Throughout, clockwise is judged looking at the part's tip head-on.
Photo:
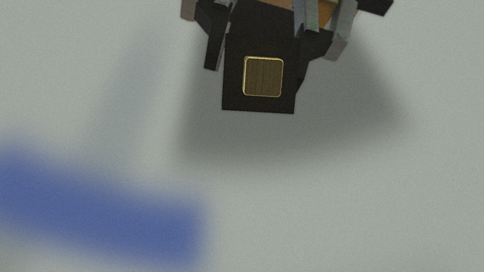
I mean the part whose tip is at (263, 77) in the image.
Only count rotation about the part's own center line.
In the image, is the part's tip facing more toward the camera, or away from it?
Toward

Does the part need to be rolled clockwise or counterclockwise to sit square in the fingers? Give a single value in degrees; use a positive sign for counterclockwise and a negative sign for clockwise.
-11.5

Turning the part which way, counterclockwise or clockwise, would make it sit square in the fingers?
Clockwise
